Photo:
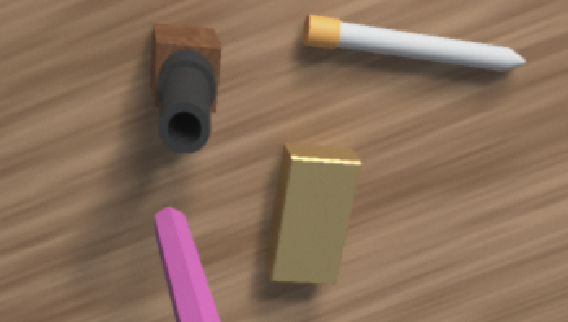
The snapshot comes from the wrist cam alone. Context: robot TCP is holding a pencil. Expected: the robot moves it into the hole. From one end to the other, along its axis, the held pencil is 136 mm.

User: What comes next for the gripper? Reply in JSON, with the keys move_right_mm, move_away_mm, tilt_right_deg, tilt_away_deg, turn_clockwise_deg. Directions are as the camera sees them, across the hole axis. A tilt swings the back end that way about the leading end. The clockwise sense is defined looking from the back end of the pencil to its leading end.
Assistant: {"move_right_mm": 3.6, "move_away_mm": -2.0, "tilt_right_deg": -8, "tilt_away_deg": 3, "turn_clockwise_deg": 0}

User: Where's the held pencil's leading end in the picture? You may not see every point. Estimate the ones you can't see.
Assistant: [164, 207]

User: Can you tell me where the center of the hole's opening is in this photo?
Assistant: [184, 128]

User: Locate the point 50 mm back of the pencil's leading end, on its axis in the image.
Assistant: [192, 303]

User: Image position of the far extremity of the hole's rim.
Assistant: [183, 145]

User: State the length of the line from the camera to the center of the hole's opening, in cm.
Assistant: 24.4 cm

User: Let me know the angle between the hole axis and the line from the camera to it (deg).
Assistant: 17.9 degrees

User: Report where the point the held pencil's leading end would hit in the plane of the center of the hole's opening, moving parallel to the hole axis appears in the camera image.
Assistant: [171, 134]
